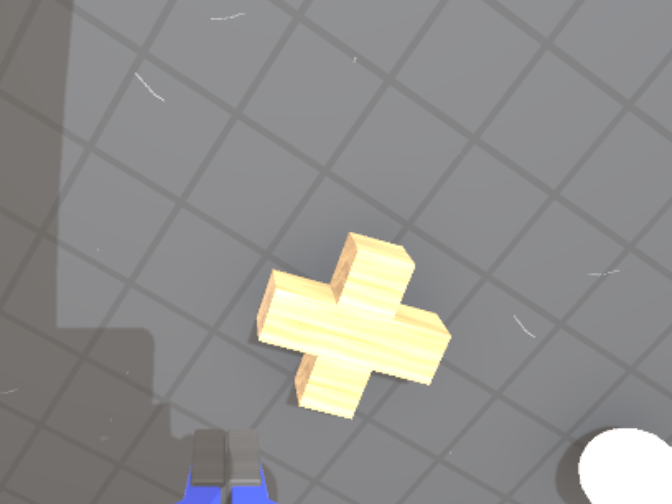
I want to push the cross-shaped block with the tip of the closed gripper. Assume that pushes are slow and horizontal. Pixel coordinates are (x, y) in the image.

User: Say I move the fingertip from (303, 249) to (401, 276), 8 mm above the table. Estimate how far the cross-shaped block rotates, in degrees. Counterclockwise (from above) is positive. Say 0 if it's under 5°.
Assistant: -40
